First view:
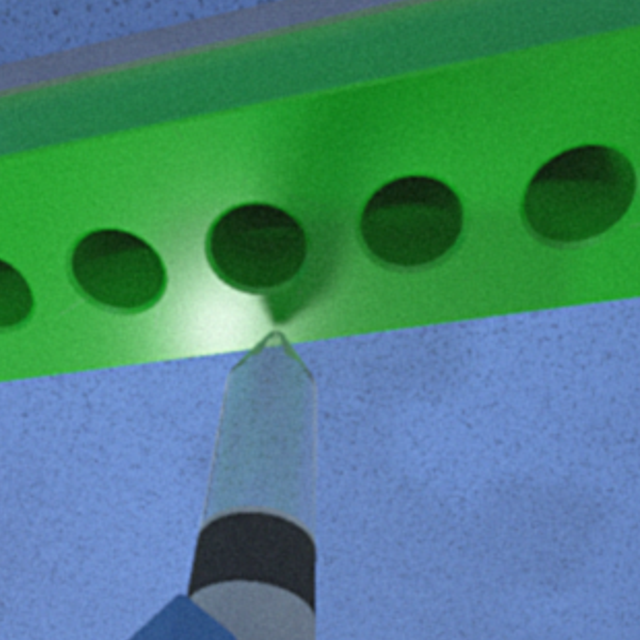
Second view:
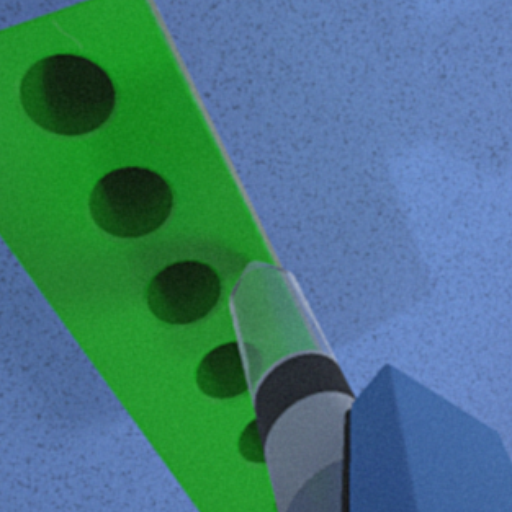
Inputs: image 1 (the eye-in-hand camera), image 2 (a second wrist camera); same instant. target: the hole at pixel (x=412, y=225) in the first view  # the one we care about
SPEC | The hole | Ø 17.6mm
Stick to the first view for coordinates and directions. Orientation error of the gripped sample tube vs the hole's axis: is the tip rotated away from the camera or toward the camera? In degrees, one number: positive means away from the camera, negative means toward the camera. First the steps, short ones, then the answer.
Tip at [275, 338]
50 mm back along its center line: [252, 583]
If it were straight, that would be at [252, 583]
The difference has a component of 0.0 px toward the camera
At about 4.76 px/mm, that's 0.0 / 4.76 = 0.0 mm
Its back end leans asin(0.0 / 50) = 0° that way
Answer: 0
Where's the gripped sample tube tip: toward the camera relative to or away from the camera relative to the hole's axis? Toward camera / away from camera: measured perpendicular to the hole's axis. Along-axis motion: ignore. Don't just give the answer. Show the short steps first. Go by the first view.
The first view: tip at [275, 338], hole at [412, 225]
The second view: tip at [254, 268], hole at [131, 204]
Let g be the gap along the axis, d the offset away from the first view's camera, and s the offset to the right in the first view
s ≈ -25.6 mm
In the first view it looks 13.9 mm out along the axis: 0.48 g + 0.85 d + 0.21 s = 13.9
In the second view it looks 14.3 mm out along the axis: 0.36 g - 0.41 d - 0.84 s = 14.3
Solving: g = 3.5 mm, d = 20.7 mm
Answer: Away
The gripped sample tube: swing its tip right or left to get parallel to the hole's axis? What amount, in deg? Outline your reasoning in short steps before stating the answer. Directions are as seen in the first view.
Tip at [275, 338]
50 mm back along its center line: [252, 583]
If it were straight, that would be at [252, 583]
The difference has a component of 0.0 px left
At about 7.91 px/mm, that's 0.0 / 7.91 = 0.0 mm
Its back end leans asin(0.0 / 50) = 0° that way
Answer: 0 degrees
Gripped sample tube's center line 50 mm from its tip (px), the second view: [308, 414]
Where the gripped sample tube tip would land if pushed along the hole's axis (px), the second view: [251, 262]
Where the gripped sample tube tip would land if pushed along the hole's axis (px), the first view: [276, 328]
